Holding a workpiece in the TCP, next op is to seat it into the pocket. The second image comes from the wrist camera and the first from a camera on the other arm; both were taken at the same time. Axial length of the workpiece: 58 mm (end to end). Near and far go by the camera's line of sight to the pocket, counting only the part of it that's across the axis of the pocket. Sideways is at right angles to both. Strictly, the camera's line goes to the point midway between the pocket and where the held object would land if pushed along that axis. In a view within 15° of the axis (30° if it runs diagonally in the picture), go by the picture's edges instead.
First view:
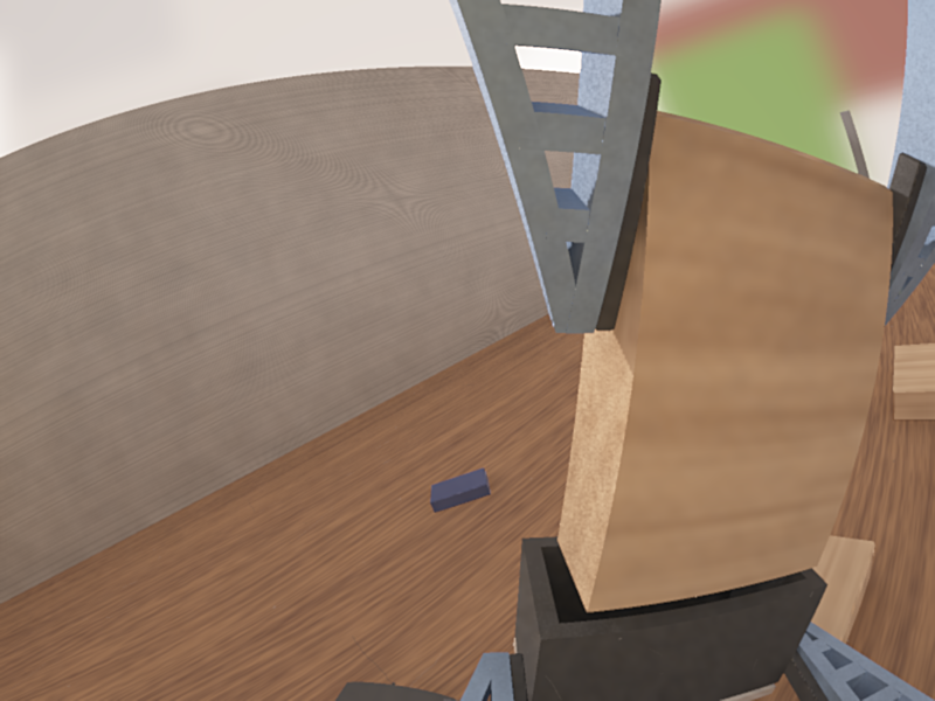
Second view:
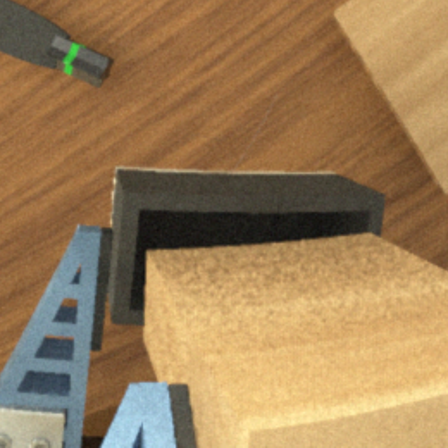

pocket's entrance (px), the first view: (676,568)
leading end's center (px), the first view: (693,562)
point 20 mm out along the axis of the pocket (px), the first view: (701,457)
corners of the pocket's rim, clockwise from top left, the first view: (540,546), (753,523), (806,578), (558,623)
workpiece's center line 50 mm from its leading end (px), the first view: (756,219)
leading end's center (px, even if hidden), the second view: (260,287)
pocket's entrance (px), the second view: (254,263)
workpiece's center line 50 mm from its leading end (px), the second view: (393,422)
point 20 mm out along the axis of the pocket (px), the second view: (286,300)
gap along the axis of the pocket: 3.5 mm
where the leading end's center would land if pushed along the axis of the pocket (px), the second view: (255,281)
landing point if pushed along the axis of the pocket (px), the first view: (688,580)

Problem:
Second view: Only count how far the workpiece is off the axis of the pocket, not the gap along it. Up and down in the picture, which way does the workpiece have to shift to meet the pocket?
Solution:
Up

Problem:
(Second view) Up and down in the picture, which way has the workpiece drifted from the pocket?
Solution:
Down

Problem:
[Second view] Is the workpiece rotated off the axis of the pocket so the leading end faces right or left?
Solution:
left

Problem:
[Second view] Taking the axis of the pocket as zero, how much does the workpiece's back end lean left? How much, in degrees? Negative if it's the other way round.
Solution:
-3

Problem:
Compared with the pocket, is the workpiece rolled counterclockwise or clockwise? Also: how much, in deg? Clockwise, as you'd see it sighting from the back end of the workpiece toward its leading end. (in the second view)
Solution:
counterclockwise, 3°

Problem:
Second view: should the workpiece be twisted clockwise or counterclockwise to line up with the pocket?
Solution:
clockwise

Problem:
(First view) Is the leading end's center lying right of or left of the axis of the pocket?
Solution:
right

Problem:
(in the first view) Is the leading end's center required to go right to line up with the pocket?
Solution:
no
